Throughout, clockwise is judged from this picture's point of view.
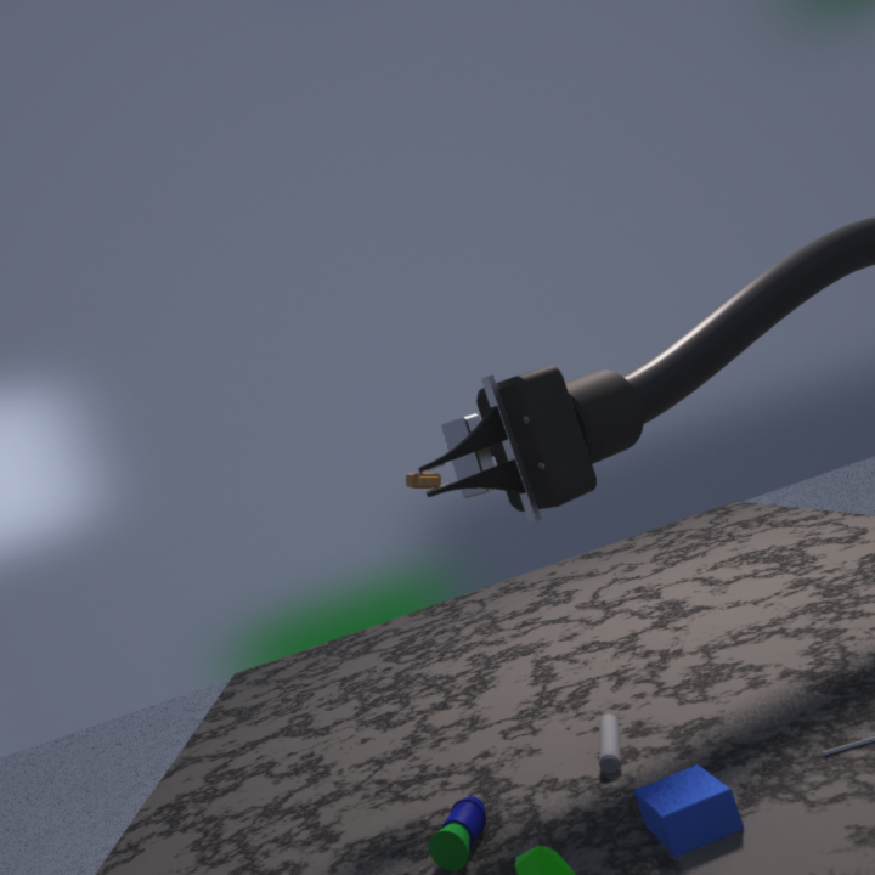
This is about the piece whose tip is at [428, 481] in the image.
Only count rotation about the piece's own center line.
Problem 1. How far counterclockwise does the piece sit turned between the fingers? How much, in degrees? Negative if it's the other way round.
-17.9
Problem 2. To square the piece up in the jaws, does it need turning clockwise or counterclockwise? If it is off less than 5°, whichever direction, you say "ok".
Counterclockwise
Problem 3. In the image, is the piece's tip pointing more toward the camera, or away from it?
Toward
